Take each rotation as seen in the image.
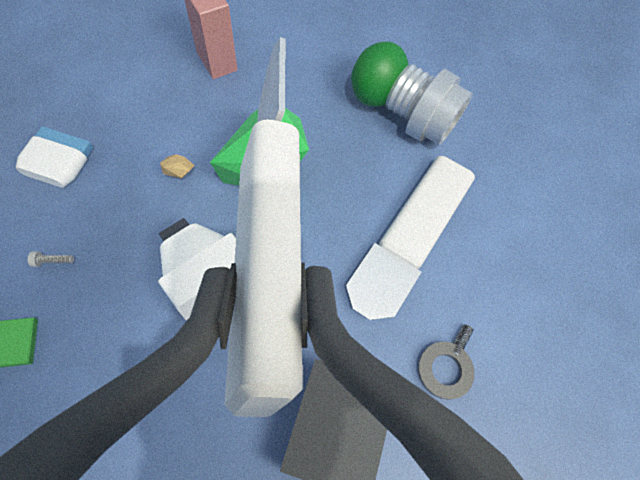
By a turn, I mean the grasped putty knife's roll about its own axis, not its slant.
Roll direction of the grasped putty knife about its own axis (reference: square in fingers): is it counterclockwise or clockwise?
Clockwise
